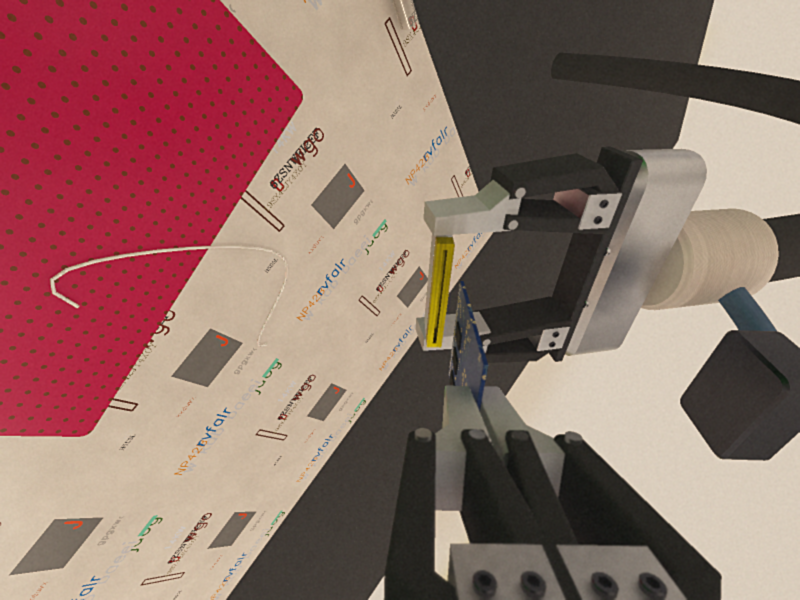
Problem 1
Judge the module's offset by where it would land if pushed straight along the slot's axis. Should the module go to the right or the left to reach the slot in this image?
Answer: The left
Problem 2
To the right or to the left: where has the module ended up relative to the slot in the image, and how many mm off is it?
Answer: To the right, 5 mm
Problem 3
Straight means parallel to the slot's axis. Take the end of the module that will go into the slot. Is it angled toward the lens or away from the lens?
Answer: Away from the lens
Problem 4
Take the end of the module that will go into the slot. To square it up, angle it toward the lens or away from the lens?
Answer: Toward the lens
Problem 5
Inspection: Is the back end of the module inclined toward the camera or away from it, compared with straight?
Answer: The back end is inclined 8° toward the camera.
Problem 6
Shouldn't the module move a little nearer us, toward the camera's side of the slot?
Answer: Yes
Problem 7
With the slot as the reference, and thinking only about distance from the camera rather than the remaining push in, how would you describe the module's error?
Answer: Further from the camera than the target
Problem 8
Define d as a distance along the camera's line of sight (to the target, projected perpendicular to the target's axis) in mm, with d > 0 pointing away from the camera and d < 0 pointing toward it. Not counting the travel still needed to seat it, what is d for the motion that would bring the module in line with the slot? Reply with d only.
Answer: -16
